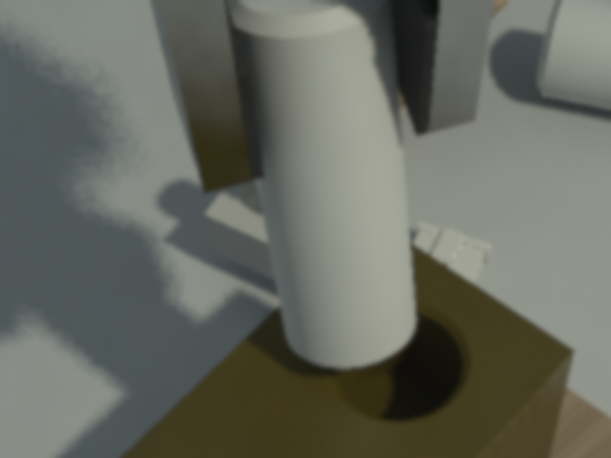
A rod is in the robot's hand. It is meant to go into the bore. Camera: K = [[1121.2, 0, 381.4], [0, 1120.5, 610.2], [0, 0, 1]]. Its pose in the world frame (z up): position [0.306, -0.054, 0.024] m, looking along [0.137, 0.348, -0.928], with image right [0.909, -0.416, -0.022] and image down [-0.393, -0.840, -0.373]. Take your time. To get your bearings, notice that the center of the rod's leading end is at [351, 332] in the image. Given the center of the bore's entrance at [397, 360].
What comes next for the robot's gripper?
Tilt the rod's back end 3° right and 15° towards the camera, pivoting on its tip. Move the rod 8.2 mm right and 4.6 mm towards the camera. Then guide it straight in.
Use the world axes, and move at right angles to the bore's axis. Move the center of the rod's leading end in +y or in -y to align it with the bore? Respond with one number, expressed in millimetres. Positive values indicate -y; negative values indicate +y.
7.4
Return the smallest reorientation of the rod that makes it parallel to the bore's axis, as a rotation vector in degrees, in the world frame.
[15, -3, 0]
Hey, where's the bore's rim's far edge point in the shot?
[394, 306]
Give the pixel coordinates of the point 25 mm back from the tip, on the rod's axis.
[335, 212]
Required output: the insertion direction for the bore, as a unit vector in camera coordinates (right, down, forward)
[0.02, 0.37, 0.93]
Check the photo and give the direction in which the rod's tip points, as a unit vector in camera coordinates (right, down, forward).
[0.09, 0.60, 0.80]
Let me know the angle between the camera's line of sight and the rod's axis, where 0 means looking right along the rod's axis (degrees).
51
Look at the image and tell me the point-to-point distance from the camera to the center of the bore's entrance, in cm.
21.2 cm
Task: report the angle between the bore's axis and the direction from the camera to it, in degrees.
34
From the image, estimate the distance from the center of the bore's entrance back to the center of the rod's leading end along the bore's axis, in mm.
2.8
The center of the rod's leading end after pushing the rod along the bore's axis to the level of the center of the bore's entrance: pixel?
[352, 341]
